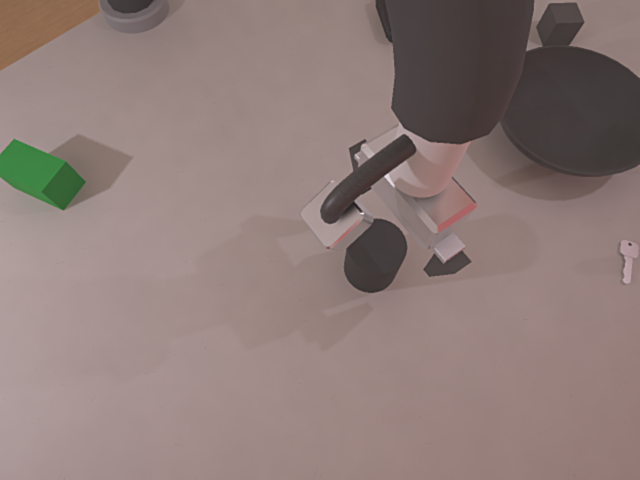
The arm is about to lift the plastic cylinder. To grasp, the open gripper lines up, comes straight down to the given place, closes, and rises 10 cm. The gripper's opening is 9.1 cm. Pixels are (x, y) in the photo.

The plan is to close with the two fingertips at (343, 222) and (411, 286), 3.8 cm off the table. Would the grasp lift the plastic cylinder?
Yes.
